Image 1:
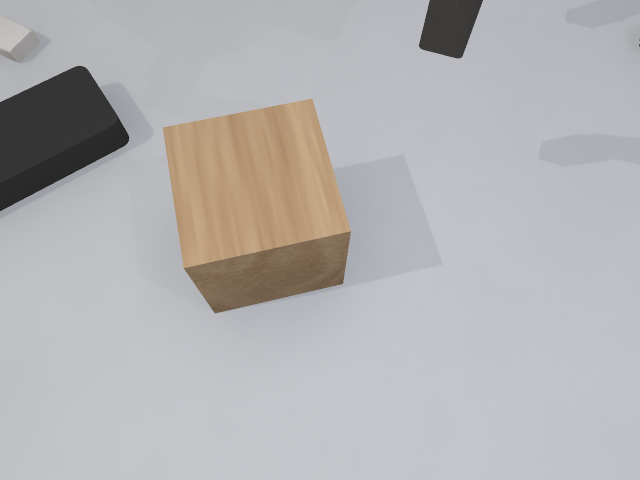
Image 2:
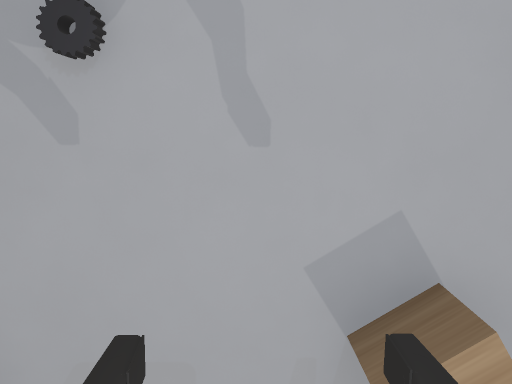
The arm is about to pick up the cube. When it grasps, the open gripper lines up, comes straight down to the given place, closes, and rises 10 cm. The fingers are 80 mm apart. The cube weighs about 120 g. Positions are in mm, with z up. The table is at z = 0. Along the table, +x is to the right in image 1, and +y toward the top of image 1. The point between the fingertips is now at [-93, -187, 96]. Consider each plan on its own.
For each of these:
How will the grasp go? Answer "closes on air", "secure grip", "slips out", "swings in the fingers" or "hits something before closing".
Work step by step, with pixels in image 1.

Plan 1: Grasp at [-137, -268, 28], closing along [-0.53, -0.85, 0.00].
Open fingertips: [287, 318] and [389, 166]
Their height above the table: 28 mm
Way in: clear.
The fingers overlap it by 31 mm from their tips.
They meet a corner or a slope.
That's too steep for friction to hold.
Answer: slips out

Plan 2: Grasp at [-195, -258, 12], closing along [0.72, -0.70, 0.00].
Open fingertips: [152, 175] and [271, 290]
Their height above the table: 12 mm
Way in: a finger hits the cube at [275, 236].
Answer: hits something before closing

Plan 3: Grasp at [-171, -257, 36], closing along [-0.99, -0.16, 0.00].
Open fingertips: [158, 219] and [355, 191]
Their height above the table: 36 mm
Way in: clear.
The fingers overlap it by 23 mm from their tips.
Width at the pads: 58 mm
Once gripped, the pads press on it head-on.
Weight: about 120 g
Center of mass: [260, 212], 1 mm horizontally from the middle of where it's gripped
The pads can hold that.
Answer: secure grip
